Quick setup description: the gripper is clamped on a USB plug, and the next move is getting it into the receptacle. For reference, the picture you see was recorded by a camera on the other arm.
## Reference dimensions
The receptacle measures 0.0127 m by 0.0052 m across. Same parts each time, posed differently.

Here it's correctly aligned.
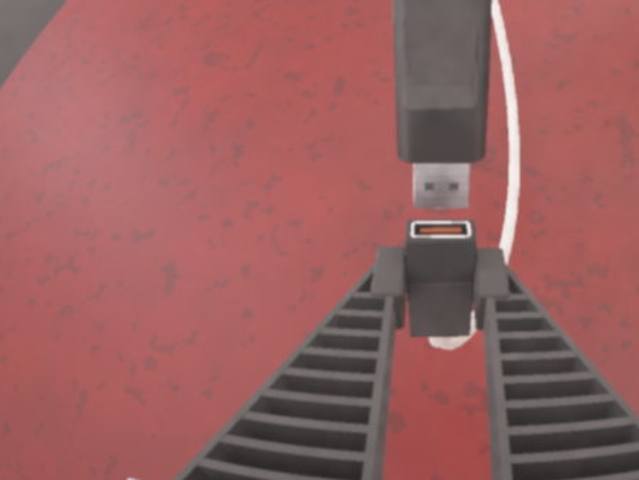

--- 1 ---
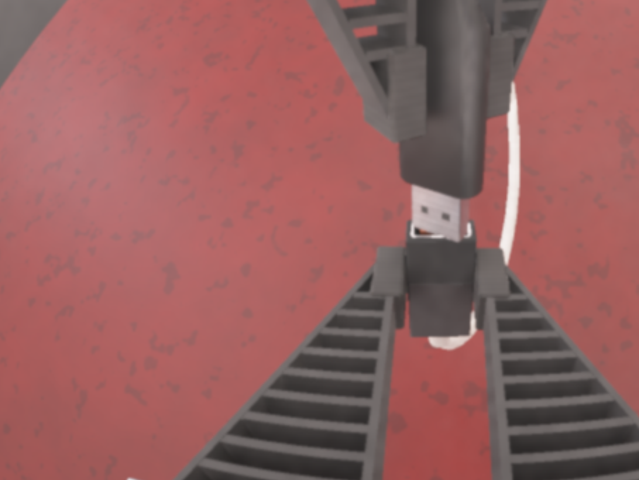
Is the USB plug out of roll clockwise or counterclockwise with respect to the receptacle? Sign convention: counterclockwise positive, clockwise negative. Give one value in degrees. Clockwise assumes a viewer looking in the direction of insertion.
-32
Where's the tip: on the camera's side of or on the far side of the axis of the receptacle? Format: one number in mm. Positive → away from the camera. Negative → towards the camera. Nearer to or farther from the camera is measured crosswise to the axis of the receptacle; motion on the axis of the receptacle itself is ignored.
-3.5
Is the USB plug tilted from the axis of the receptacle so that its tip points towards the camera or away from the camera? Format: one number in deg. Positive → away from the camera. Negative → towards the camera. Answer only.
0

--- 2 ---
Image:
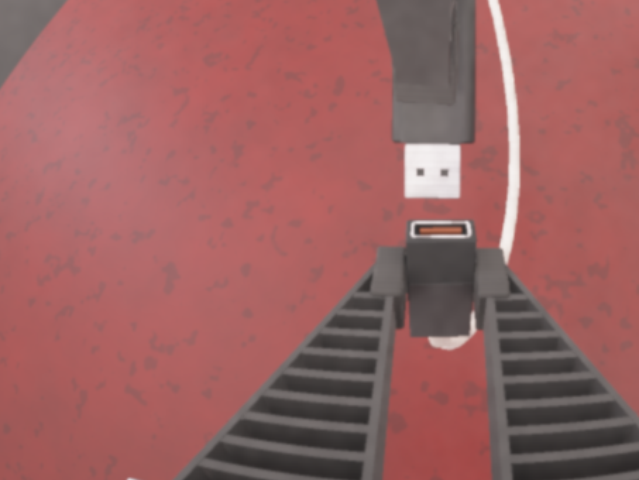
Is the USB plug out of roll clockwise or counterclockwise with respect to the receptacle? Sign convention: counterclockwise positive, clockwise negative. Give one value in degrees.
-4
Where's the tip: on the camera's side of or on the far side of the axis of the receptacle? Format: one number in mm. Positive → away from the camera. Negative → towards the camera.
1.0
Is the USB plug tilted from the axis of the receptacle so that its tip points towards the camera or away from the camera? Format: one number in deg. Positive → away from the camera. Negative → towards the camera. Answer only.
-25

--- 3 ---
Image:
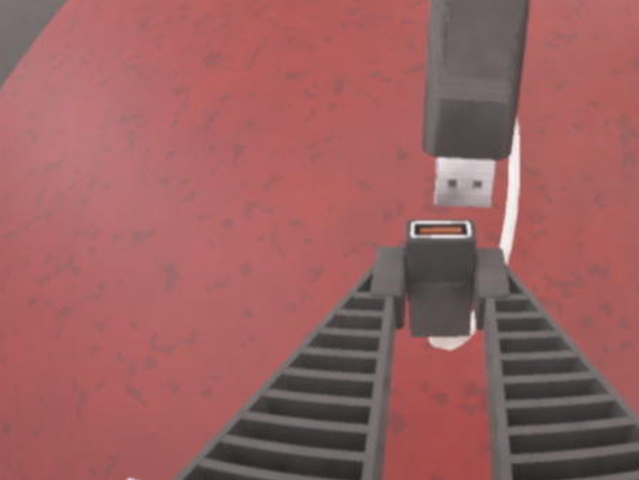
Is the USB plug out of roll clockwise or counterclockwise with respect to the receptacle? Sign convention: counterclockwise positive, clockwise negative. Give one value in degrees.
0
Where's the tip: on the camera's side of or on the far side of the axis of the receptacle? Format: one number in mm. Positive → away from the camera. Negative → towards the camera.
-2.2
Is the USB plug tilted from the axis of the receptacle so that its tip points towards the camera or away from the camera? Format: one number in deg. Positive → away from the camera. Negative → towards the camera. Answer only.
-2

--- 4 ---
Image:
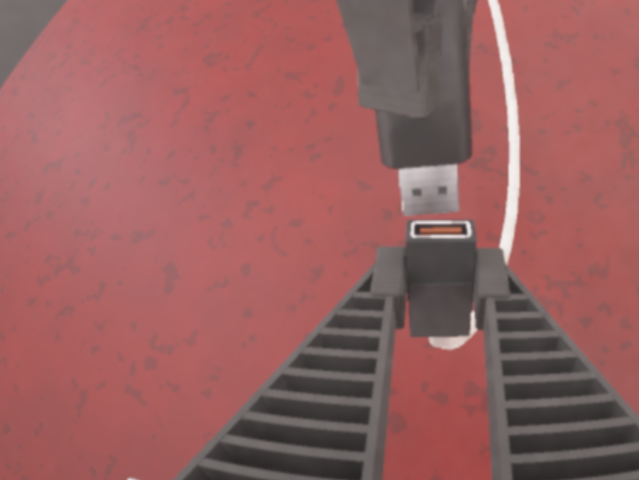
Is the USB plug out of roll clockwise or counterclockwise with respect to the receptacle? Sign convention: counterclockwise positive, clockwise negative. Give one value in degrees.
2
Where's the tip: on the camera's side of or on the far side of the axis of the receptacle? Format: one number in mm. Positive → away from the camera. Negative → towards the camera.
-4.2
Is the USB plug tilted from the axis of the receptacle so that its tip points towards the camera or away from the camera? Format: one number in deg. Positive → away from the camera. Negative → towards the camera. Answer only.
-2

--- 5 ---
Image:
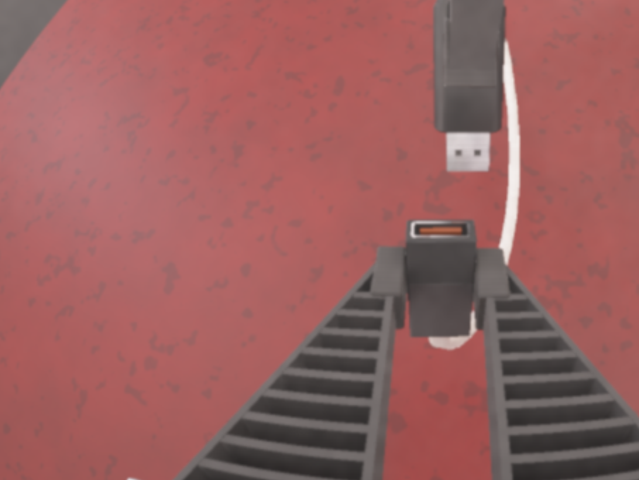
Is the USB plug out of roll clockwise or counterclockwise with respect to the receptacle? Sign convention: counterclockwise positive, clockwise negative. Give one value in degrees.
-2
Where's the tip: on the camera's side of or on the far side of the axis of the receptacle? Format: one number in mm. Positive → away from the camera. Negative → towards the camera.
29.3
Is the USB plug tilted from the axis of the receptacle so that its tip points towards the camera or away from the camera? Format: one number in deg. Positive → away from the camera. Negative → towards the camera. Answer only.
-4

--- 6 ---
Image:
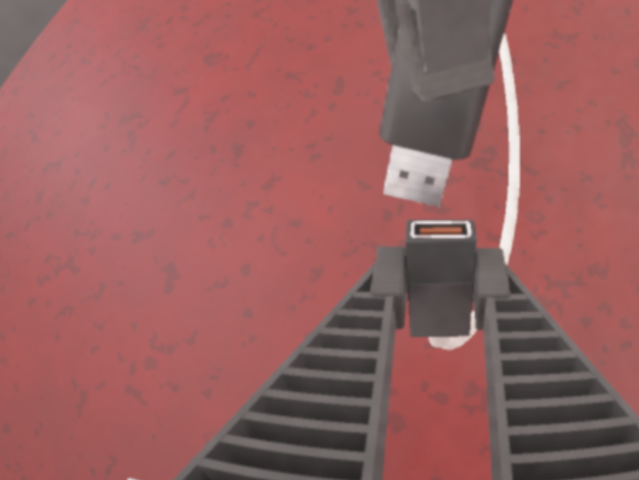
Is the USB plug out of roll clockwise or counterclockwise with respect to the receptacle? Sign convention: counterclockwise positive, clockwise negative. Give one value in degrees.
-6
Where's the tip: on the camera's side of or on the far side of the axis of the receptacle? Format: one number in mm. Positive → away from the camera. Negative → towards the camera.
-5.1
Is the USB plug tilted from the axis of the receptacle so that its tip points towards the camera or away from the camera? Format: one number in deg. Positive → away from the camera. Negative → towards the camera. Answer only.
-1
